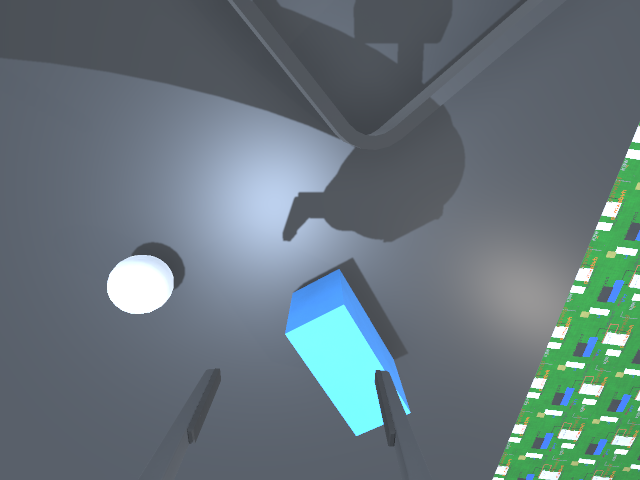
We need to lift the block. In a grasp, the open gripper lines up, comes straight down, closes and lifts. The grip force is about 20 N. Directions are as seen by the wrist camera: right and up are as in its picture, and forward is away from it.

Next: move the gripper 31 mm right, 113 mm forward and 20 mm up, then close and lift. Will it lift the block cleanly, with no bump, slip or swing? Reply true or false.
false

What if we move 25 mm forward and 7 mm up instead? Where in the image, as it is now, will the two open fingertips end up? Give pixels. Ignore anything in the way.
(234, 340) and (366, 342)

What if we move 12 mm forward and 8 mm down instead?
(228, 378) and (370, 380)
